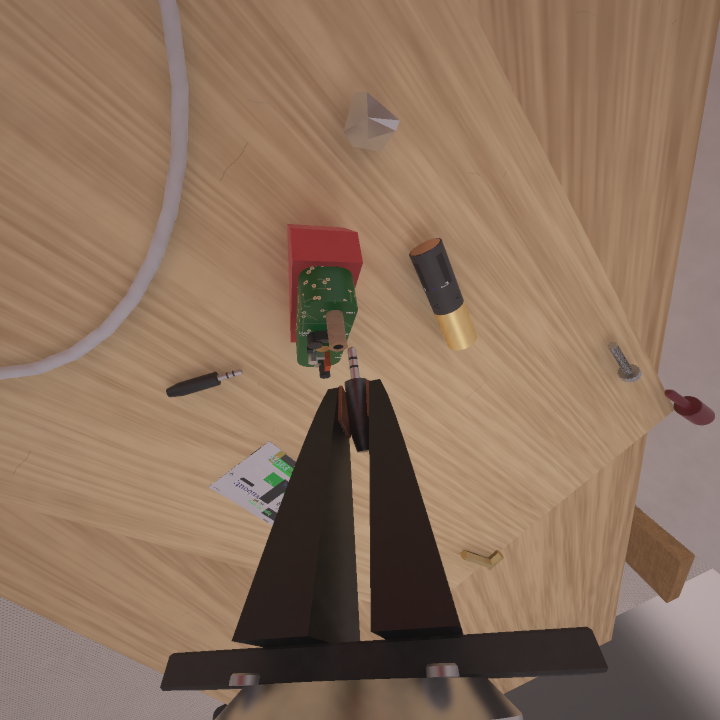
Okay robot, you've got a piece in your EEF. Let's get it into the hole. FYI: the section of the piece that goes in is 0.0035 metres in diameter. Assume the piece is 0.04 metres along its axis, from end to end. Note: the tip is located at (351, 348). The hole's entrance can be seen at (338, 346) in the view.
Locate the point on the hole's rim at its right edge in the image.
(343, 346)
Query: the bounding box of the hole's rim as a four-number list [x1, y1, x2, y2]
[333, 344, 343, 349]
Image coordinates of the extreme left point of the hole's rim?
(333, 347)
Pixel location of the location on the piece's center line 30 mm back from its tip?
(361, 423)
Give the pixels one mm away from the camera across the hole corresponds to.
1.1
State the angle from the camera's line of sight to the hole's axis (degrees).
64°
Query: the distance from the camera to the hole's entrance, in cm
12.6 cm
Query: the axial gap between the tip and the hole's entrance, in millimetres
1 mm
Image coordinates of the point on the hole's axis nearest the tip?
(338, 349)
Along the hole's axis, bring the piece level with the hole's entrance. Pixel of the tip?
(351, 345)
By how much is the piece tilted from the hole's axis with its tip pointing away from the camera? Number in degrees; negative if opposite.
-2
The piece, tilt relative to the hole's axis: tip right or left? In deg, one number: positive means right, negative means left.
0
